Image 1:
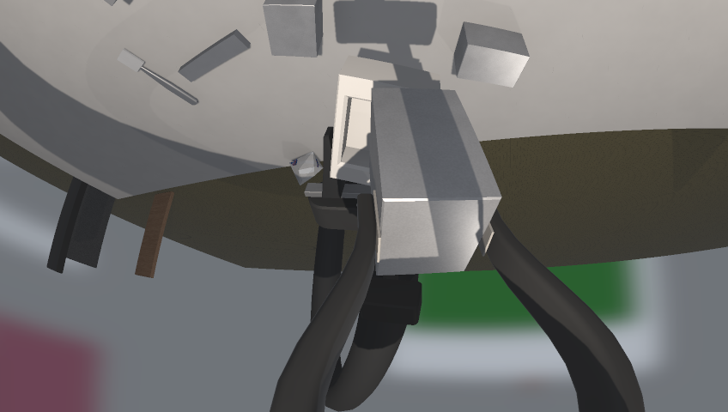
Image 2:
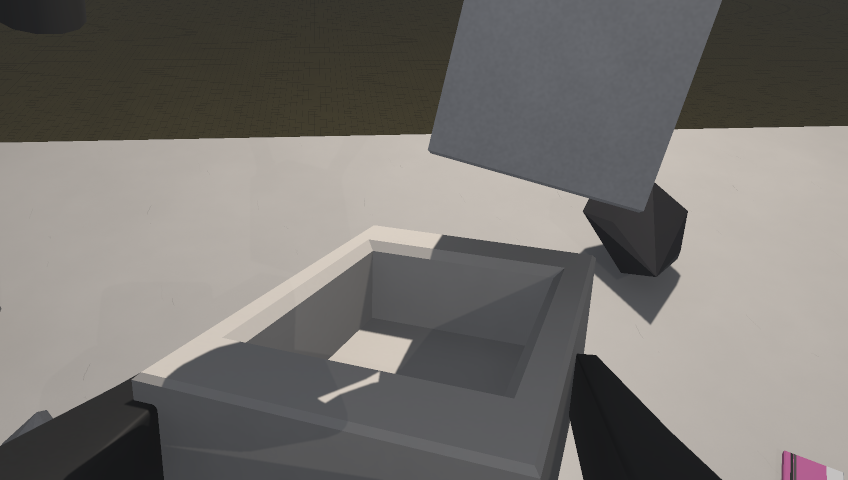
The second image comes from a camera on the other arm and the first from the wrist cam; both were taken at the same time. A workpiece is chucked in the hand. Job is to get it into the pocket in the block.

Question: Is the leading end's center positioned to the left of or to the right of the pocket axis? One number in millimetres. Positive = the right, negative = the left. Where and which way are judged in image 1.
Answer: +16.6
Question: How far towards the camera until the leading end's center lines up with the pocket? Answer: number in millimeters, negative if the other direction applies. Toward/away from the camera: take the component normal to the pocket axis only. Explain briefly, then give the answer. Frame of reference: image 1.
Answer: Image 1: leading end at [408, 129], pocket at [376, 140]
Image 2: leading end at [538, 159], pocket at [421, 297]
Let g be the gap along the axis, d the offset away from image 1's camera, and s the offset to the right in image 1
s ≈ 16.6 mm
In image 1 it looks -9.2 mm out along the axis: 0.63 g + 0.77 d - 0.05 s = -9.2
In image 2 it looks 30.2 mm out along the axis: 0.92 g - 0.37 d - 0.1 s = 30.2
Solving: g = 22.8 mm, d = -29.5 mm
=> -29.5
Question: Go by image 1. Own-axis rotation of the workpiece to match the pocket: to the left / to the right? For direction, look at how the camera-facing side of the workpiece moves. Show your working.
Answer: Across its leading end, its midline runs from [371, 129] to [445, 130]
Matched to the pocket, that would run from [371, 126] to [444, 133]
So it's rolled about 7° to the left
=> Right
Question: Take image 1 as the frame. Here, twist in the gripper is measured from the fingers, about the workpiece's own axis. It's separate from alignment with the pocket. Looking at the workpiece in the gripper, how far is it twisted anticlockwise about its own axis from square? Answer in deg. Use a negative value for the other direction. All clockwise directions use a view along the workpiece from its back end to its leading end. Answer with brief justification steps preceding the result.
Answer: Across its leading end, its midline runs from [371, 129] to [445, 130]
Square in the fingers, that would run from [371, 129] to [445, 130]
So it's rolled about 0°
=> 0
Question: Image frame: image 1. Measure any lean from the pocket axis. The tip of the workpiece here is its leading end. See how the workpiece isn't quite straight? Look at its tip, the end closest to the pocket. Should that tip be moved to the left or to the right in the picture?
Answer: Right
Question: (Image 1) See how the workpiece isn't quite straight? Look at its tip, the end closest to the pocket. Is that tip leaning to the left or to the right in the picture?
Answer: Left
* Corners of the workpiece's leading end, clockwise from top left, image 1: [372, 88], [453, 90], [437, 164], [370, 164]
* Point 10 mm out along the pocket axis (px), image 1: [374, 151]
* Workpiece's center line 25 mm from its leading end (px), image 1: [416, 163]
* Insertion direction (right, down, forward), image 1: [0.17, -0.76, 0.63]
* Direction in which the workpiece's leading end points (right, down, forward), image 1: [-0.03, -0.77, 0.64]
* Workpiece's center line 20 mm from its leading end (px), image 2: [566, 66]
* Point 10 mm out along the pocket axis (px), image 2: [423, 246]
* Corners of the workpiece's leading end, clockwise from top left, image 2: [430, 153], [468, 123], [616, 164], [638, 212]
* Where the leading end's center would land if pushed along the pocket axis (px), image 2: [528, 259]
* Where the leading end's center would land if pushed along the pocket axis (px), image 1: [411, 106]
